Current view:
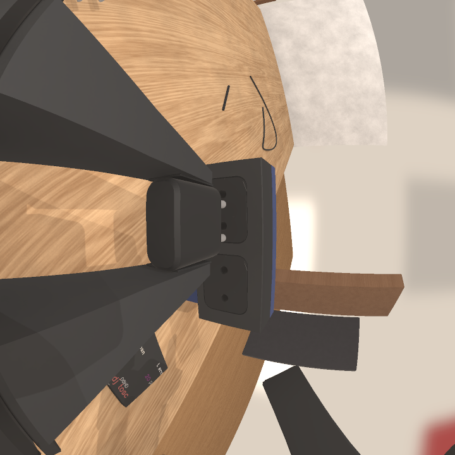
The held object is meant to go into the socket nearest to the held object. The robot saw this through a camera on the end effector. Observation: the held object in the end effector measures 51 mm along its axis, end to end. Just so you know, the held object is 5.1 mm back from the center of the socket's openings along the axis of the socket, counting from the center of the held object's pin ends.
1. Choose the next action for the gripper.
Move the held object 6.4 mm toward the top of the picture and 2.6 mm away from the viewer. Then guide it straight in.
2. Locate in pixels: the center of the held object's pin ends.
(222,221)
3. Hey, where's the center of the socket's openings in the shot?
(222,210)
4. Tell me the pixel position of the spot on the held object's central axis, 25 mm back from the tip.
(198,222)
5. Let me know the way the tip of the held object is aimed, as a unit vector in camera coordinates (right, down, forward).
[0.43, -0.05, 0.90]
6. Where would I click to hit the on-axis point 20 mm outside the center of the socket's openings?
(204,210)
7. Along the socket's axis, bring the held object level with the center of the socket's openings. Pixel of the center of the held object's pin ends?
(227,220)
